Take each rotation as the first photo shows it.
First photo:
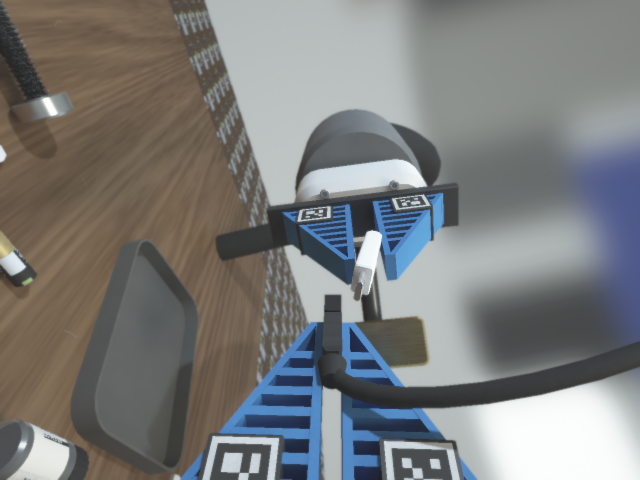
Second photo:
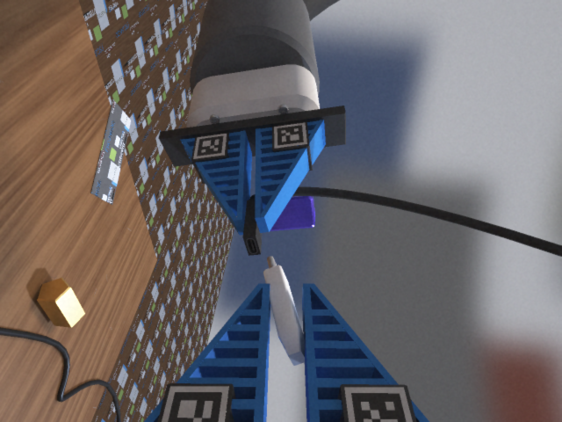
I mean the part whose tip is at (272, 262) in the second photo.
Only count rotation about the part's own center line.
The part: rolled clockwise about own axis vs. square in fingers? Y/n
yes
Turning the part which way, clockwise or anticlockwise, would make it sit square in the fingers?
anticlockwise
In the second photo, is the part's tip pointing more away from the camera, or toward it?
away
